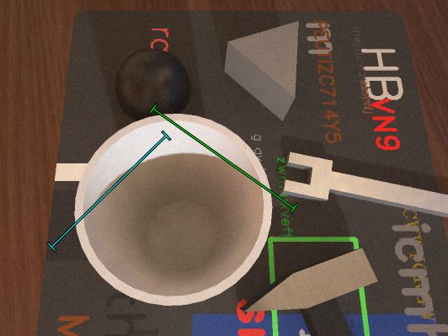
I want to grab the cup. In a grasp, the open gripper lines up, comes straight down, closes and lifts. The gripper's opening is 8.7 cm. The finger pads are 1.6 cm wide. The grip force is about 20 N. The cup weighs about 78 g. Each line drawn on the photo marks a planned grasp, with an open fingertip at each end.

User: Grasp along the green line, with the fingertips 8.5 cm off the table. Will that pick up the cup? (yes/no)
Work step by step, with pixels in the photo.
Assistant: Open fingertips: (153, 108) and (294, 208)
Way in: clear.
The fingers overlap it by 1.7 cm from their tips.
They meet a corner or a slope.
That's too steep for friction to hold.
Answer: no
